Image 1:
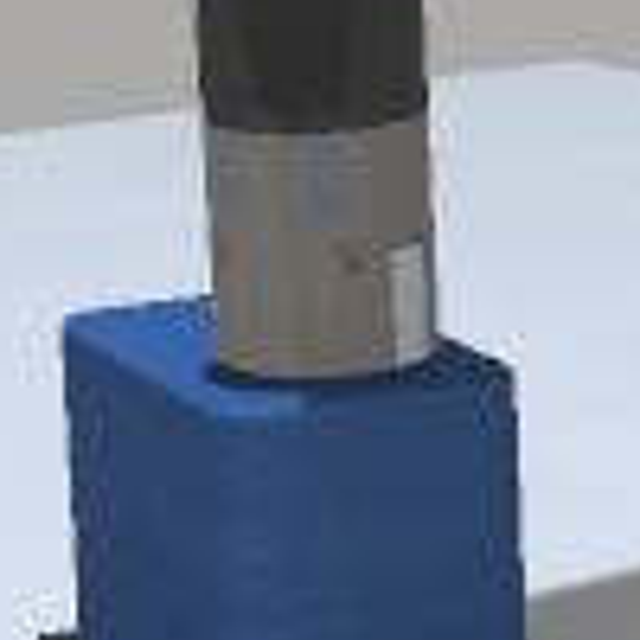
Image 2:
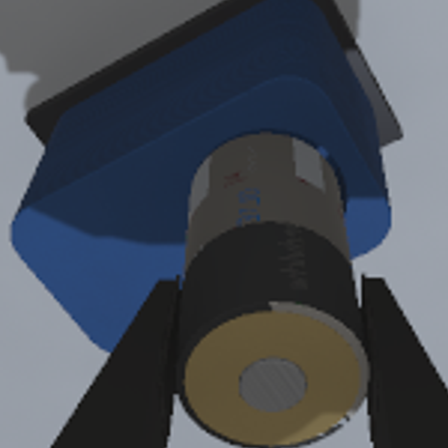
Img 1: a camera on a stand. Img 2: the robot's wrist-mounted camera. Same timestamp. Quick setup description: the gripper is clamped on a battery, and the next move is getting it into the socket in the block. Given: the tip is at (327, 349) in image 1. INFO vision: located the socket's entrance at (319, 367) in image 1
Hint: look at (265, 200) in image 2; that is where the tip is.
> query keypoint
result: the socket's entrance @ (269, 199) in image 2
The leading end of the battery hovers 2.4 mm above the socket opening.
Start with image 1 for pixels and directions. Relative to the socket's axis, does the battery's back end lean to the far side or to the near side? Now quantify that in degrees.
2° to the near side
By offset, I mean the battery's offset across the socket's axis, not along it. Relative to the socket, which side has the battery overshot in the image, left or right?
Right
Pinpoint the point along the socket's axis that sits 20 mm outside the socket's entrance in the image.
(312, 233)
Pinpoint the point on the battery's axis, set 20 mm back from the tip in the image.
(320, 217)
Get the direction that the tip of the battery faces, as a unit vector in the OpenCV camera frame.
[0.07, 0.98, 0.20]
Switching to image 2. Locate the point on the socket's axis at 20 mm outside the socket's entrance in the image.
(267, 248)
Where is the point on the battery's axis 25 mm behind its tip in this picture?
(267, 263)
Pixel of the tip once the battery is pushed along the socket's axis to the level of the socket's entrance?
(265, 195)
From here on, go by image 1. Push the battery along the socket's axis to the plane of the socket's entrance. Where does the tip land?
(328, 365)
